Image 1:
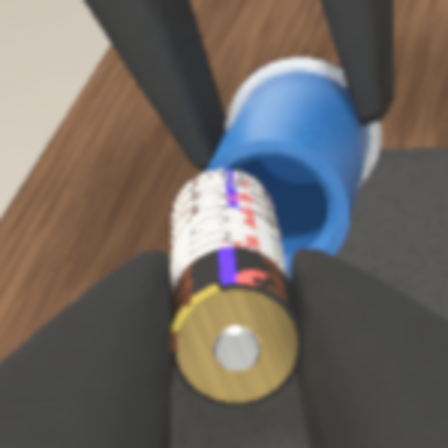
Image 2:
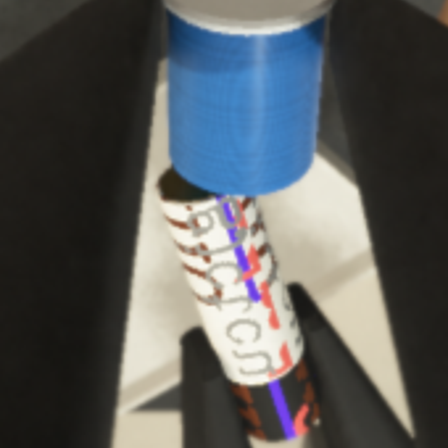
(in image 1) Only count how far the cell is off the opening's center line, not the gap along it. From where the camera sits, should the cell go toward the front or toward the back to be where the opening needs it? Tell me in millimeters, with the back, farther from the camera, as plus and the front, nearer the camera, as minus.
-2 mm
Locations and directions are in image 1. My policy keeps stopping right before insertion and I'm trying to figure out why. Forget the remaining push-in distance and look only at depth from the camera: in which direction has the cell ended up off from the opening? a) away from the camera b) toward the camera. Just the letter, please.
a
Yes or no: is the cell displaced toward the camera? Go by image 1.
No
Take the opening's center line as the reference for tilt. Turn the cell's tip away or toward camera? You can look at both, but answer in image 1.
toward
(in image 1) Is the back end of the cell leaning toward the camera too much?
Yes
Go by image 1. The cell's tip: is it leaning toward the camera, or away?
away
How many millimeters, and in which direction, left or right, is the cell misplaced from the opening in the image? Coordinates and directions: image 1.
6 mm, left
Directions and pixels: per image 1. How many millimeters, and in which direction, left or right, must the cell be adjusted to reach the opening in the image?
6 mm, right
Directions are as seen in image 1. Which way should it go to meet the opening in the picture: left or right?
Right
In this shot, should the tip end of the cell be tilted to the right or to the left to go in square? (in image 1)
It should be tilted to the right.
